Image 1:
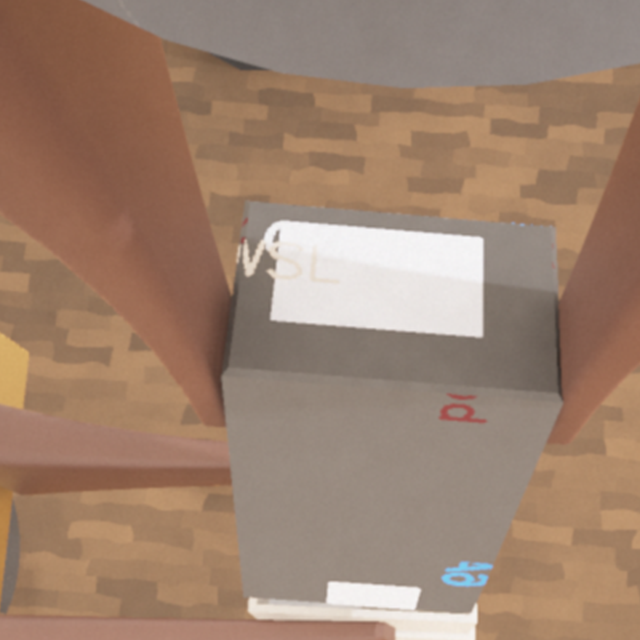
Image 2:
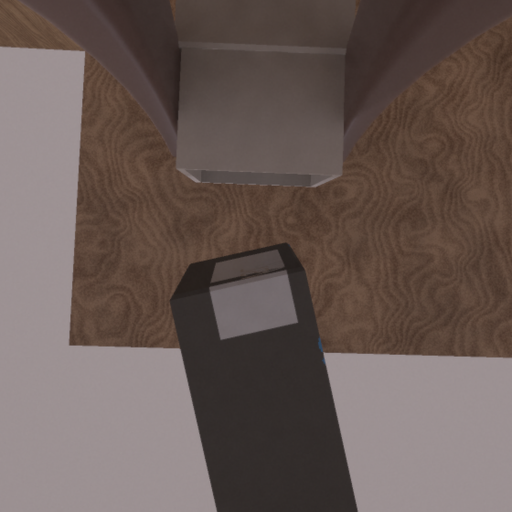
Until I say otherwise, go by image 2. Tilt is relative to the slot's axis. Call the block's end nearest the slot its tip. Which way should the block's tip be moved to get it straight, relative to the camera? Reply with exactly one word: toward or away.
away
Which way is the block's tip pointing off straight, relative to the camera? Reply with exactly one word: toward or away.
toward
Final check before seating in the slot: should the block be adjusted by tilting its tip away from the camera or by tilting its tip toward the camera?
It should be adjusted by tilting its tip 5° away from the camera.
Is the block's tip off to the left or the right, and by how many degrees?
The left, 15°
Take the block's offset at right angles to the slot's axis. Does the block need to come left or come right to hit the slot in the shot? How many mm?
Right, 4.1 mm
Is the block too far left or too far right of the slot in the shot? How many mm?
Left, 4.1 mm
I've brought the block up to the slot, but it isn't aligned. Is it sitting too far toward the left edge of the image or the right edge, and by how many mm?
The left edge, 4.1 mm
